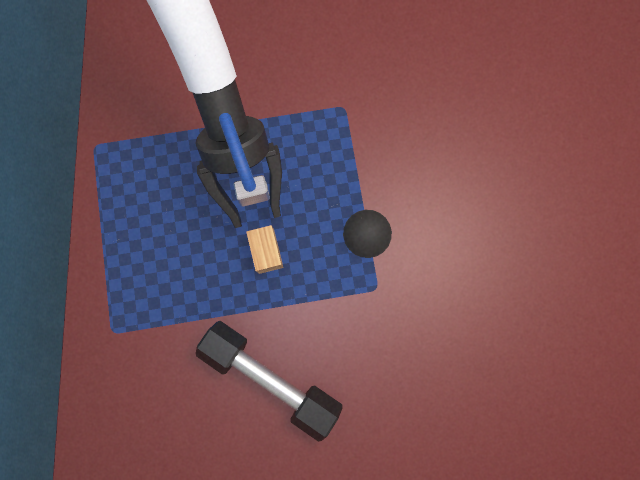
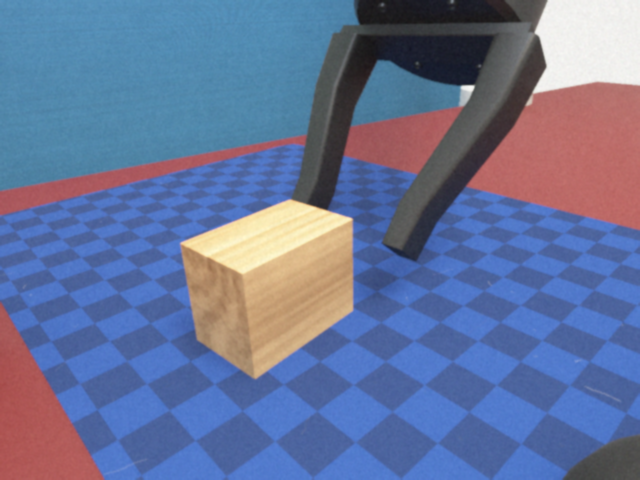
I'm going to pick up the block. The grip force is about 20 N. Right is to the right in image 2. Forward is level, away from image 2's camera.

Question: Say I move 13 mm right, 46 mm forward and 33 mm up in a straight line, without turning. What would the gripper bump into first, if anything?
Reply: Nothing
